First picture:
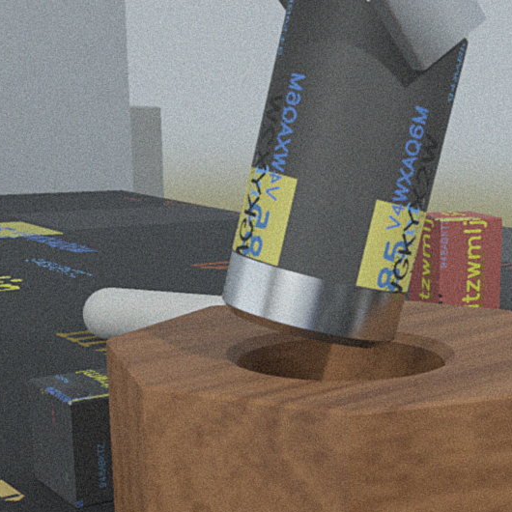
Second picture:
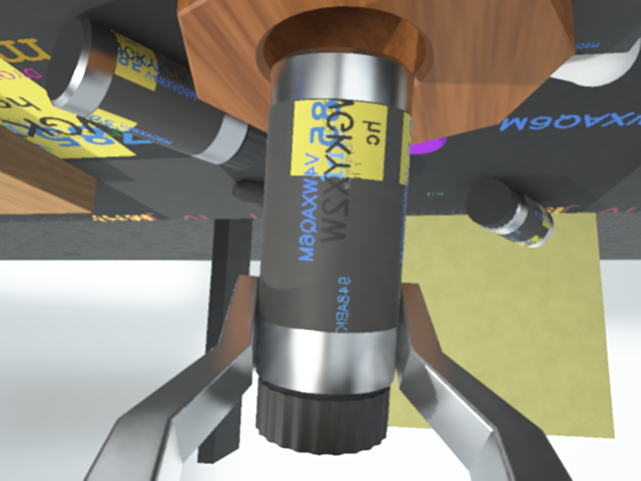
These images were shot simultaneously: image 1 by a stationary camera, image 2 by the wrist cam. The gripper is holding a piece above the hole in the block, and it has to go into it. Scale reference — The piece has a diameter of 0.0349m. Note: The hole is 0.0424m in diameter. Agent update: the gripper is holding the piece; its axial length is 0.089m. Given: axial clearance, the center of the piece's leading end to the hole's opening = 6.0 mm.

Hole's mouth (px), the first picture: (342,351)
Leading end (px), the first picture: (307,327)
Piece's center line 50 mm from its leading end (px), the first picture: (366,77)
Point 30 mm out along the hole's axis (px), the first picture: (342,204)
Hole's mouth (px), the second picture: (344,64)
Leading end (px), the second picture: (343,69)
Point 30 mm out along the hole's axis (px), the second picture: (341,172)
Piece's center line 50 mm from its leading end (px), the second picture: (330,272)
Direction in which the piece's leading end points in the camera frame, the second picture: [0.06, -1.00, -0.03]
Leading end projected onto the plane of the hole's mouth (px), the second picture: (343,46)
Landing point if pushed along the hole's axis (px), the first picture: (307,356)

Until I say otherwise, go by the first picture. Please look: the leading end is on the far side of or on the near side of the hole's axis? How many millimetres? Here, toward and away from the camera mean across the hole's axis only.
Near side, 3.9 mm

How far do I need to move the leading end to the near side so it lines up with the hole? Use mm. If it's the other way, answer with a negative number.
-3.9

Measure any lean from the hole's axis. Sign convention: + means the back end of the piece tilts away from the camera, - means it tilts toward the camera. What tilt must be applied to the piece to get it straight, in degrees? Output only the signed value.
-4.5

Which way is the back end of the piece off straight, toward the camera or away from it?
Away from the camera, by 4.5°.

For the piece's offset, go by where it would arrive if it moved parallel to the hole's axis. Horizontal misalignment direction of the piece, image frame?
left

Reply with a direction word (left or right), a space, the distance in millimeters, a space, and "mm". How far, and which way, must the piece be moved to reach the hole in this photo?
right 6.9 mm

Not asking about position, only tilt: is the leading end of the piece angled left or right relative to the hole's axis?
Left

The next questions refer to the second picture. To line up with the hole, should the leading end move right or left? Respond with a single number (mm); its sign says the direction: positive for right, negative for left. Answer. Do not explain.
0.2

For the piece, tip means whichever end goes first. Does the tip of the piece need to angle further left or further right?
Further left
